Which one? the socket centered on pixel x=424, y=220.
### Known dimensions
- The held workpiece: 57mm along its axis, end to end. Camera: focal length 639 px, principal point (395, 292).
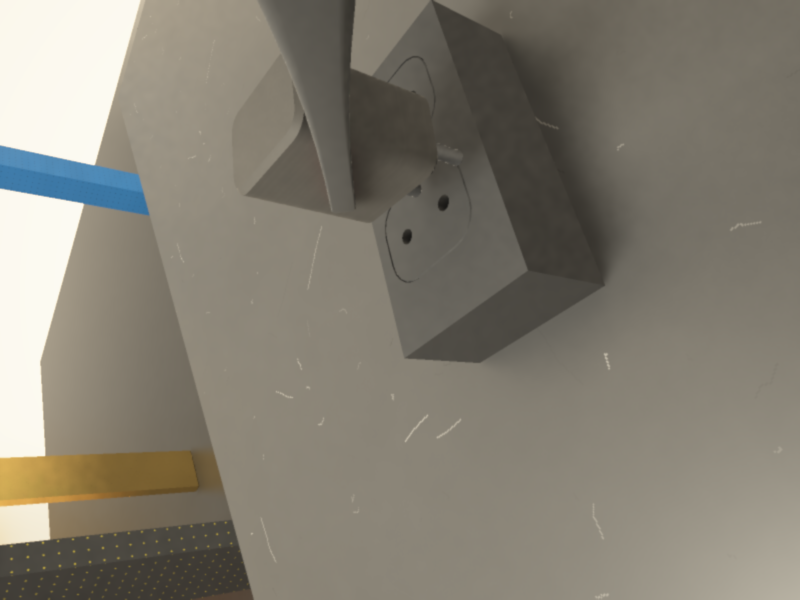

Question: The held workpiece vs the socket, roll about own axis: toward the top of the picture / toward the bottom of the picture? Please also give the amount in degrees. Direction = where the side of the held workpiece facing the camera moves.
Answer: down, 7 degrees

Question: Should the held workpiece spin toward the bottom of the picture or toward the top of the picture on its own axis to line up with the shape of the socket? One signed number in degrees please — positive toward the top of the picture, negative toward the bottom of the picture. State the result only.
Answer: +7

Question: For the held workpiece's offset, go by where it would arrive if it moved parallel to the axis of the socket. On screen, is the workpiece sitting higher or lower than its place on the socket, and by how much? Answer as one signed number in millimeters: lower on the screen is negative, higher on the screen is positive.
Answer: +14.1 mm

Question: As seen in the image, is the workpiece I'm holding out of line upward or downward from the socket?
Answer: upward

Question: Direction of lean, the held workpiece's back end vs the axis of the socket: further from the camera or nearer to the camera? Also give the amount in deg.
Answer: 0 degrees

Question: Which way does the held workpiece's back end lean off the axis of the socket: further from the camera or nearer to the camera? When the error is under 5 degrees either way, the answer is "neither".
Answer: neither

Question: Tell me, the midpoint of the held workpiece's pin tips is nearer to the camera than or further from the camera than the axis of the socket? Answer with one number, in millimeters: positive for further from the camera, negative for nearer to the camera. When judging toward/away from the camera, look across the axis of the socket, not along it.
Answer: -7.7

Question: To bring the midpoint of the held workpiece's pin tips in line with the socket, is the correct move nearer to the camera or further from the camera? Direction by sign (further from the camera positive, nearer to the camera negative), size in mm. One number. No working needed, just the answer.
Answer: +7.7

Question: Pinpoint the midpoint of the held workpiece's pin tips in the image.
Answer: (437, 175)

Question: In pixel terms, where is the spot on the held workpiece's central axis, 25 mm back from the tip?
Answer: (368, 154)

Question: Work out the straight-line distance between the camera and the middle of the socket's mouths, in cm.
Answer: 20.2 cm

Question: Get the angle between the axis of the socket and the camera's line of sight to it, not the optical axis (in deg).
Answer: 52 degrees

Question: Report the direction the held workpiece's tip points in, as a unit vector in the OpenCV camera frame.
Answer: [0.80, 0.12, 0.59]

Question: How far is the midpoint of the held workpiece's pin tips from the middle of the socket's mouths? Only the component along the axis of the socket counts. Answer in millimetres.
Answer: 5.6 mm

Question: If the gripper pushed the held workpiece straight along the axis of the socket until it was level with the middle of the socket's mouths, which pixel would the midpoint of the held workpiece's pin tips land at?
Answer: (451, 179)
